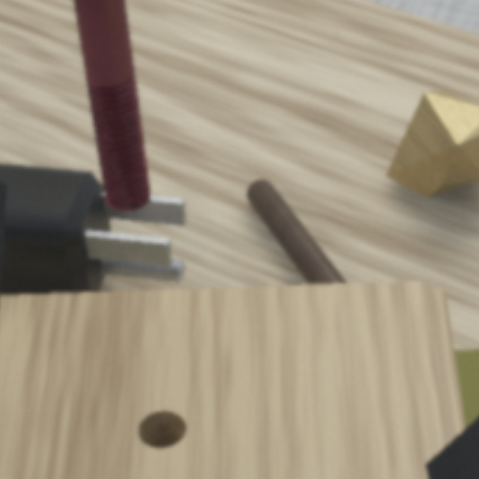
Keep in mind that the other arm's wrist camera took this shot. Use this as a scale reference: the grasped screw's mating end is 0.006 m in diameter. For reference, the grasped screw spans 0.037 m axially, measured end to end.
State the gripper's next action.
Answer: It's lined up and straight, so guide it straight in.
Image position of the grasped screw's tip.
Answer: (128, 198)
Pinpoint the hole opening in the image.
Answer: (162, 429)
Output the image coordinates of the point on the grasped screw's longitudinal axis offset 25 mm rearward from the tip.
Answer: (103, 27)
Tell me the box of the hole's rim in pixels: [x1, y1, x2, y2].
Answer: [137, 410, 186, 448]
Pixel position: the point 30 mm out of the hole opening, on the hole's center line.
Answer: (140, 284)
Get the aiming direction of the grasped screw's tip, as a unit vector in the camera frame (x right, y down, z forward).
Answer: [0.06, 0.70, 0.72]
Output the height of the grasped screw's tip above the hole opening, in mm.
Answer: 44.7 mm
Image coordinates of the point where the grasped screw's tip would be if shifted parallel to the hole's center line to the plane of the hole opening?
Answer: (162, 427)
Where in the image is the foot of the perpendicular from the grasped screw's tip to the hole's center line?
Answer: (128, 199)
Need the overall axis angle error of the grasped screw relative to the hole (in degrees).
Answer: 0 degrees
